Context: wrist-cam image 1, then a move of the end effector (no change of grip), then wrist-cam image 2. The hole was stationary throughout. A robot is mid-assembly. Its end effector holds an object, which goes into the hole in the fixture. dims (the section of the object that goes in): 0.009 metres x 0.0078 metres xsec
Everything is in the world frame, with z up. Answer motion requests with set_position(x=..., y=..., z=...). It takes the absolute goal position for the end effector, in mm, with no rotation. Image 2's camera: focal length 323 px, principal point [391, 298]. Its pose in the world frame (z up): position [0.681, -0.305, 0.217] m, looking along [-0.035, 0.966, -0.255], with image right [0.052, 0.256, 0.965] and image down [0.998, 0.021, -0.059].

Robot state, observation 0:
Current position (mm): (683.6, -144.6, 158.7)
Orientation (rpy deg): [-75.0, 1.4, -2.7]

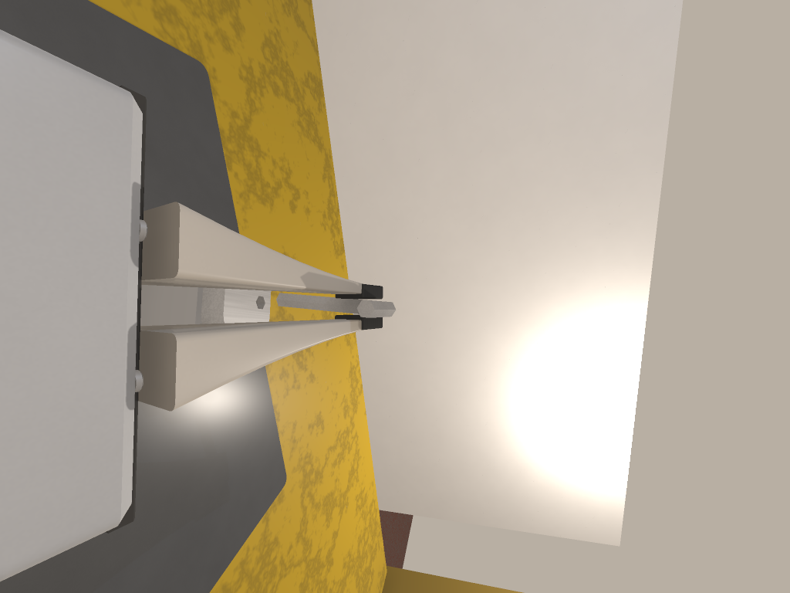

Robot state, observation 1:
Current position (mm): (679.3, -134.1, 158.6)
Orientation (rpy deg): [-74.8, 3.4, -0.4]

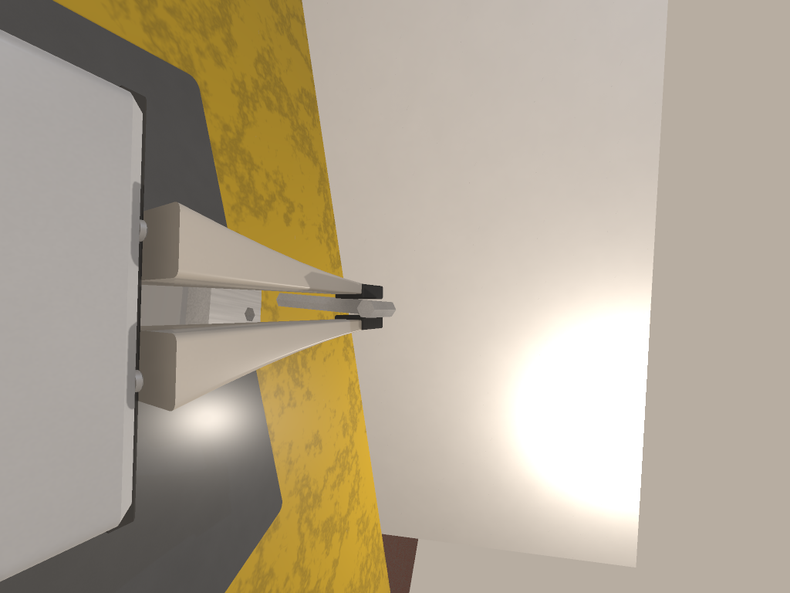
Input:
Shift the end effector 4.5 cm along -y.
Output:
set_position(x=679.3, y=-179.1, z=158.6)
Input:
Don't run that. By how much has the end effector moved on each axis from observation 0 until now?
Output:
(-4.3, 10.5, -0.1)
